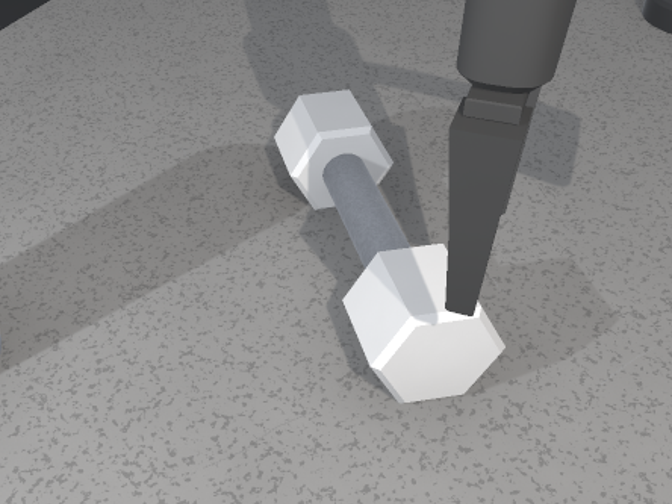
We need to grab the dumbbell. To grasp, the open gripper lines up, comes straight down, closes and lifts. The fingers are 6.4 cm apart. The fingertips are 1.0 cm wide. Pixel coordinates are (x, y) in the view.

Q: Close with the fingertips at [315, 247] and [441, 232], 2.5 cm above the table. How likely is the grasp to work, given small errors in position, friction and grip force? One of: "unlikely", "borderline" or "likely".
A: borderline
